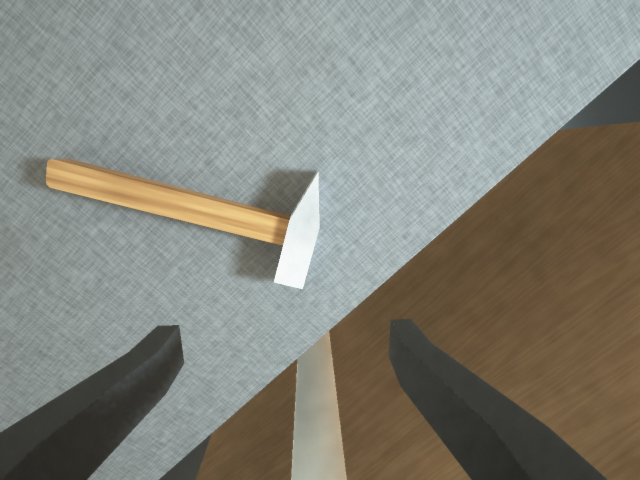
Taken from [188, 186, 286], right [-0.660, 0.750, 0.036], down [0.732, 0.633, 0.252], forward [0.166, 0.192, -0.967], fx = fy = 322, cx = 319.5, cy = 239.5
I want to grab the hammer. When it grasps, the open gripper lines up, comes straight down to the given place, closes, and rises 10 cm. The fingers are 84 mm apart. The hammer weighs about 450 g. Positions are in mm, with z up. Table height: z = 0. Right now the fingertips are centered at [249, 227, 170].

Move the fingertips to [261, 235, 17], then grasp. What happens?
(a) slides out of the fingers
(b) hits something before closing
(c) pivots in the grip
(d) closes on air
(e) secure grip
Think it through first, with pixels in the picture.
Open fingertips: [248, 259] and [344, 257]
Their height above the table: 17 mm
Way in: clear.
The fingers overlap it by 9 mm from their tips.
Width at the pads: 30 mm
Once gripped, the pads press on it head-on.
Weight: about 450 g
Center of mass: [286, 234], 22 mm horizontally from the middle of where it's gripped
The pads can hold that.
Answer: e
